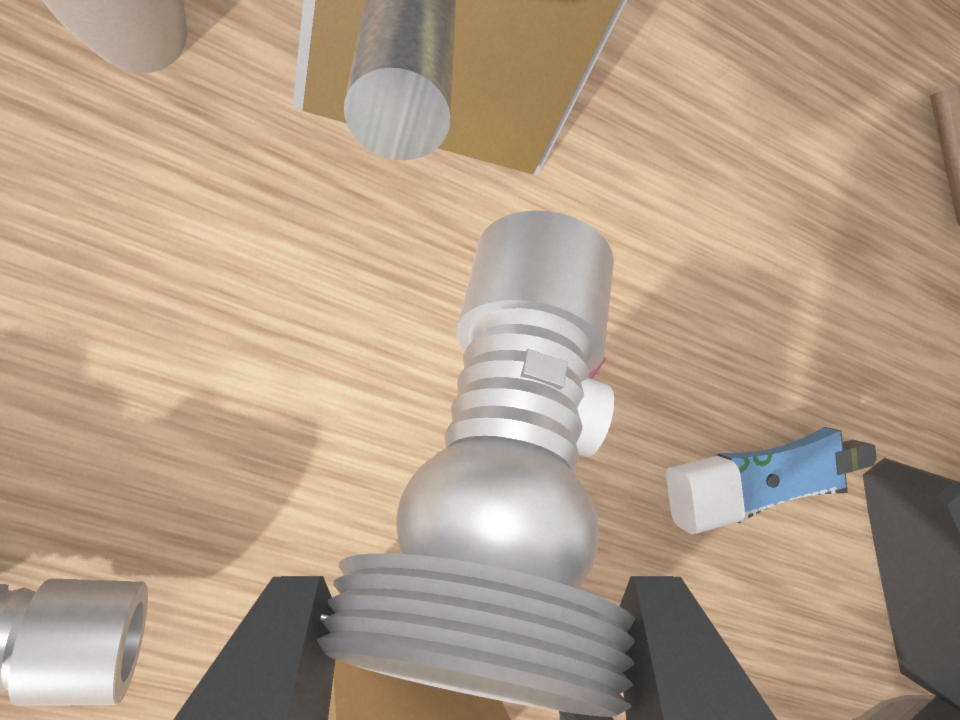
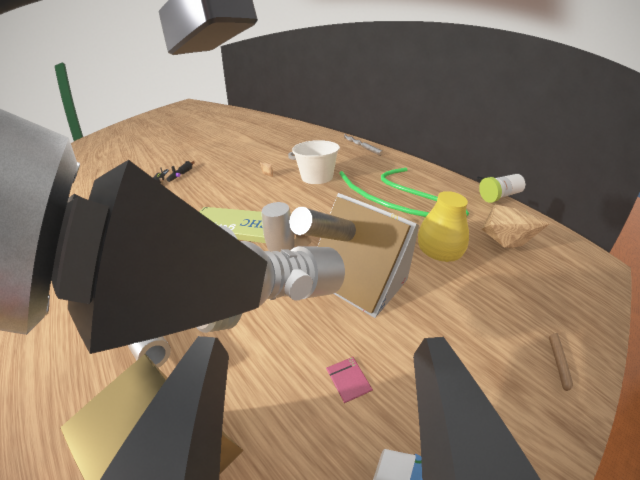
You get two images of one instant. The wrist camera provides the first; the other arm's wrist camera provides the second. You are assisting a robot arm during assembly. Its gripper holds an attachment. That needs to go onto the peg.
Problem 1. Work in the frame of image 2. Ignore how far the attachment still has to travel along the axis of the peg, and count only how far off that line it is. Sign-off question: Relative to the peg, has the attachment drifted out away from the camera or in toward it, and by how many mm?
In toward the camera, 24.0 mm
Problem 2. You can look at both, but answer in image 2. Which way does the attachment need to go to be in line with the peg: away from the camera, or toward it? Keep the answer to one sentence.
It needs to go away from the camera.
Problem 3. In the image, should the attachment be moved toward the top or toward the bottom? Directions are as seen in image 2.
Top
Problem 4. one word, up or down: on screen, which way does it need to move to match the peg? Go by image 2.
up
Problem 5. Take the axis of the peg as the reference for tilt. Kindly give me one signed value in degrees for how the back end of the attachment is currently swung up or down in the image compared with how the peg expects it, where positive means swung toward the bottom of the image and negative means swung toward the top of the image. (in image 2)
+3.8°
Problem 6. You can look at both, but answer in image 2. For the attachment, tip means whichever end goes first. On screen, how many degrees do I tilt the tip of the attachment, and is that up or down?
3.8°, down
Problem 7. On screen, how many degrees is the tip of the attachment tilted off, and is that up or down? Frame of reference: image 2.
3.8°, up
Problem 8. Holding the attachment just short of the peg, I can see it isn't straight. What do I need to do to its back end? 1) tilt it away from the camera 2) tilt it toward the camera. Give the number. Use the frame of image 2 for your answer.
2
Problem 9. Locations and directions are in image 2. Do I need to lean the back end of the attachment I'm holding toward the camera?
Yes.
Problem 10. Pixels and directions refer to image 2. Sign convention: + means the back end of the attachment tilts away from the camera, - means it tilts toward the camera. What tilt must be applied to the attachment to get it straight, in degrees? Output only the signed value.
-10.5
